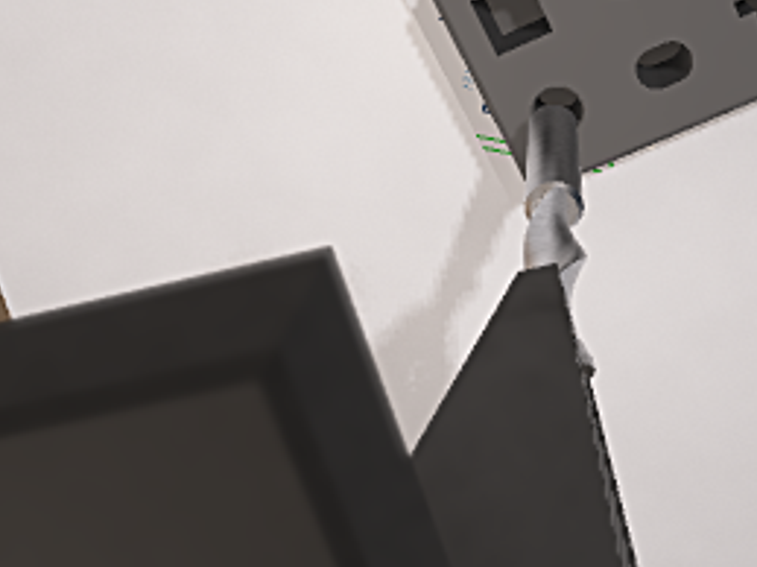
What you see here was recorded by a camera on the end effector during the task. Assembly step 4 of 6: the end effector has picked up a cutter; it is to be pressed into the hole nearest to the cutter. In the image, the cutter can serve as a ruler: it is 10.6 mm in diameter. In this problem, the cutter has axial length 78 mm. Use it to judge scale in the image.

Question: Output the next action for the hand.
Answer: Swing the cutter's tail end 6 degrees to the near side, pivoting on its leading end. Shift the cutter 1 mm right and 1 mm to the far side. Then push it straight in.
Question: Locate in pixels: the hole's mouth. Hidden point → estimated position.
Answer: [557, 111]
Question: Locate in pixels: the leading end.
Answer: [552, 125]
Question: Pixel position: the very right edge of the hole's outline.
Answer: [582, 112]
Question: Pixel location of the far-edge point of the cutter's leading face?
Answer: [552, 143]
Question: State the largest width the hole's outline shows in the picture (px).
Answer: 50
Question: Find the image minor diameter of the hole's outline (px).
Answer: 47
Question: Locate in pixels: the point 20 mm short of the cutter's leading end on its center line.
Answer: [553, 170]
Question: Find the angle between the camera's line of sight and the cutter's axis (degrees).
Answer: 25
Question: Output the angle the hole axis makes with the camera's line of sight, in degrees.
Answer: 19
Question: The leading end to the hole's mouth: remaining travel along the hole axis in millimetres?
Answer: 11 mm
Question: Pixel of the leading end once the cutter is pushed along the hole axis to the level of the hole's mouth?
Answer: [553, 108]
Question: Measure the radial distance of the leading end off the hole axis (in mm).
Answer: 1
